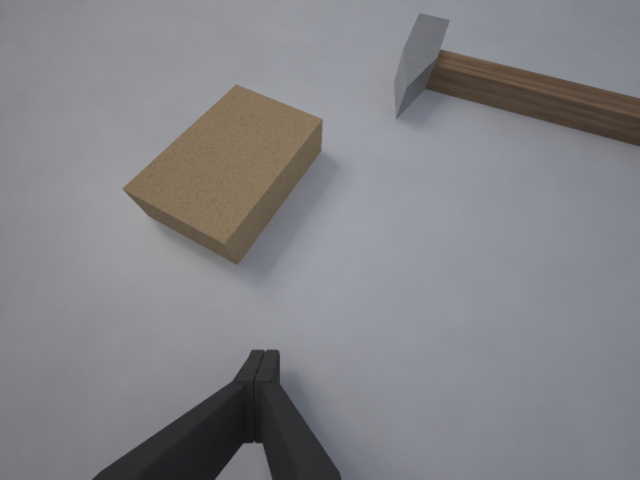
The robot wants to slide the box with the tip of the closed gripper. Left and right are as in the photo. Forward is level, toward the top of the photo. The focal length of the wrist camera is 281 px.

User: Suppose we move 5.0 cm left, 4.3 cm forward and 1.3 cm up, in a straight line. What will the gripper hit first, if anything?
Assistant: Nothing
